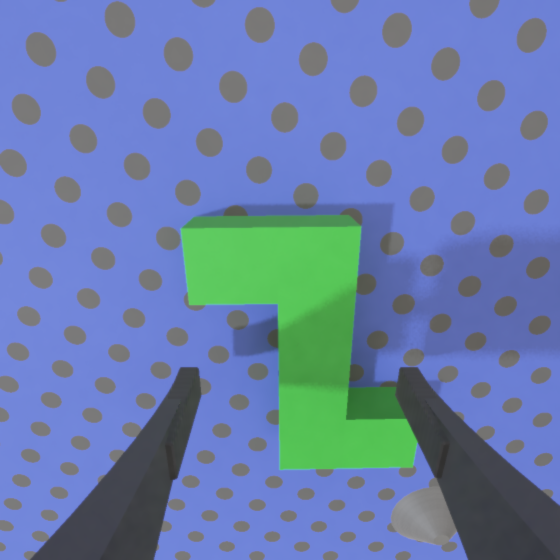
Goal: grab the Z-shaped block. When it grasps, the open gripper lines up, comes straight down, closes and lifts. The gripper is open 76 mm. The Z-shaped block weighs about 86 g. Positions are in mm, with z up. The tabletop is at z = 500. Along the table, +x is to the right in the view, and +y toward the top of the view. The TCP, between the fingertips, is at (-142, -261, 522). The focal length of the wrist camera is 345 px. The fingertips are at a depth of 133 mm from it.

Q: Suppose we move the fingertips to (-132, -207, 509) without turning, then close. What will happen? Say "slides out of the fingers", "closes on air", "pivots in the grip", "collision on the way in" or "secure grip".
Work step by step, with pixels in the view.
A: Open fingertips: (222, 236) and (430, 237)
Their height above the table: 9 mm
Way in: a finger hits the Z-shaped block at (198, 262).
Answer: collision on the way in

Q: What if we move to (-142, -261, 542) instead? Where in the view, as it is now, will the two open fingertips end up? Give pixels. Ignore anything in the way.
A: (188, 420) and (416, 419)

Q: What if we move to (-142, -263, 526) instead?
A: (198, 393) and (400, 392)
